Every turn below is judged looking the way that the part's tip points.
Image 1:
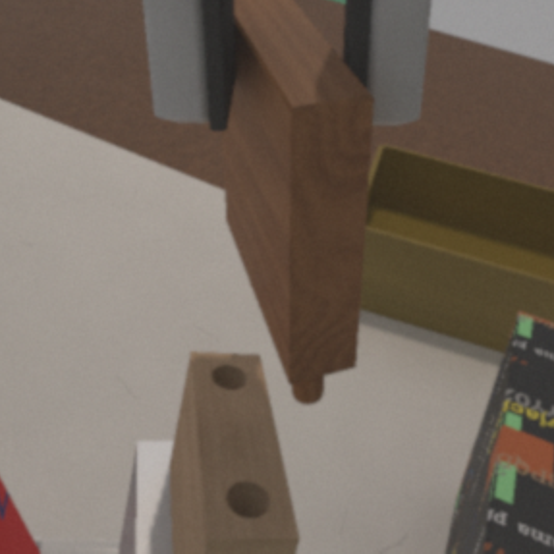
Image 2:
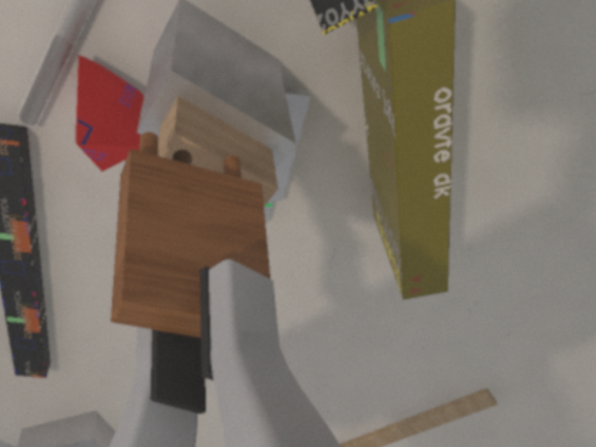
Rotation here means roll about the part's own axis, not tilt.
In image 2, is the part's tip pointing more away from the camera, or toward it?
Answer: Away
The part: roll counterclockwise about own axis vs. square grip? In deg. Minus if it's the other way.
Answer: 19
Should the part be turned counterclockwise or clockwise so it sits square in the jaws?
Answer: Clockwise
